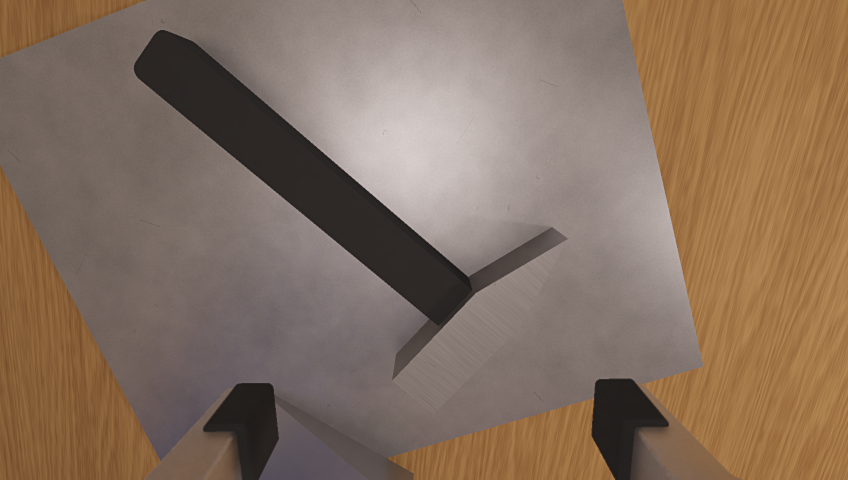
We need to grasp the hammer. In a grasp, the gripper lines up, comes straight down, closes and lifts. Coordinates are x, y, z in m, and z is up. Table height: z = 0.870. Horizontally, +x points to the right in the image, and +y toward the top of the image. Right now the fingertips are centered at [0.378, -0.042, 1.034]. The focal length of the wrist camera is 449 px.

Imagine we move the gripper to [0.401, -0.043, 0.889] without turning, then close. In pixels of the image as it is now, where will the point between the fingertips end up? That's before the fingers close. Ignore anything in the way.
[473, 257]

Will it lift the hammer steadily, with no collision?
No

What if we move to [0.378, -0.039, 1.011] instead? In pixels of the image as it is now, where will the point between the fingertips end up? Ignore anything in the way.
[433, 354]

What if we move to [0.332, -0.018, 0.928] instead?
[333, 227]

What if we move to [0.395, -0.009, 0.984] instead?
[484, 234]
